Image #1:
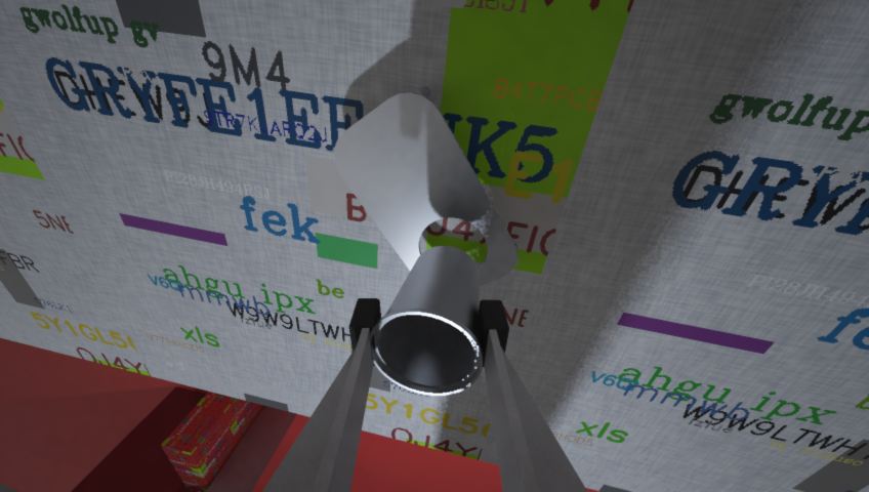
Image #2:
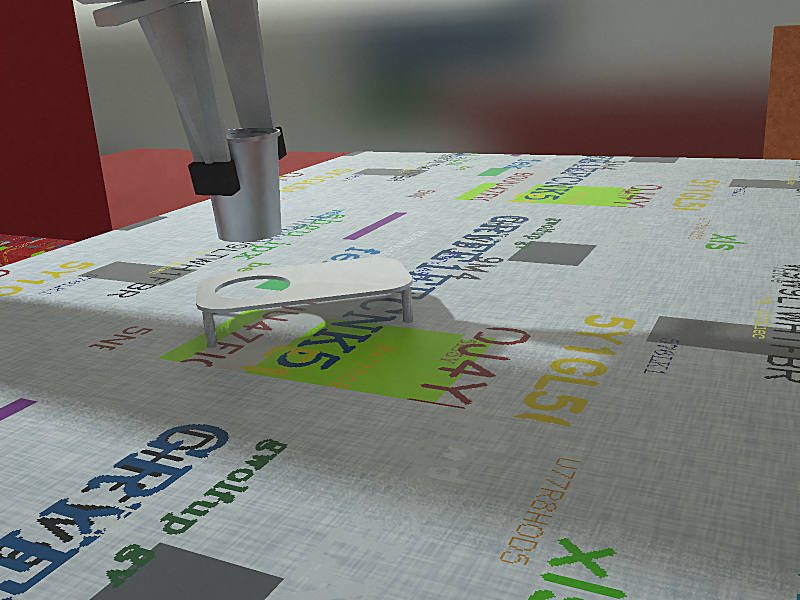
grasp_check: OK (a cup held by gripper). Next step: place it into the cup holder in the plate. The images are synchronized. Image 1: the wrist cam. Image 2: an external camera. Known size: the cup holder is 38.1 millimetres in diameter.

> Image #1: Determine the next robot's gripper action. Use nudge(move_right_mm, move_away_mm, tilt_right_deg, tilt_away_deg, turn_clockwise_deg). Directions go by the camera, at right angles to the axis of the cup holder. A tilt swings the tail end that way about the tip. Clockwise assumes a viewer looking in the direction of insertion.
nudge(-0.4, 2.8, 0, 0, 0)
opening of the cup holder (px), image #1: [452, 249]
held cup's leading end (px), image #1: [446, 274]
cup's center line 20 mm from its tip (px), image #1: [438, 301]
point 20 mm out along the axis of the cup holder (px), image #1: [446, 269]
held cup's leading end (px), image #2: [250, 234]
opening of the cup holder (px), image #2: [252, 286]
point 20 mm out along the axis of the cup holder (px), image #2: [248, 248]
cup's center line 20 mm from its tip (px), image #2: [245, 194]
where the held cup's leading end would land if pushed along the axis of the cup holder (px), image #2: [256, 287]
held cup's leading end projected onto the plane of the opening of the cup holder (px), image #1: [454, 245]

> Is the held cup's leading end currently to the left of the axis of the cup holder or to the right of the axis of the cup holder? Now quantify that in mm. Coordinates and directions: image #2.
1.8 mm right

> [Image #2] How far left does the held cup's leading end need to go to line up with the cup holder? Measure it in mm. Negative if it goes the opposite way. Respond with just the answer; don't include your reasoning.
+1.8

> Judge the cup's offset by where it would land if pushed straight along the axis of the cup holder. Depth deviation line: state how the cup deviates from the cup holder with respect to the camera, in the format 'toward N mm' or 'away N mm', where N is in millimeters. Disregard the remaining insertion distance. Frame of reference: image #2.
toward 2.2 mm
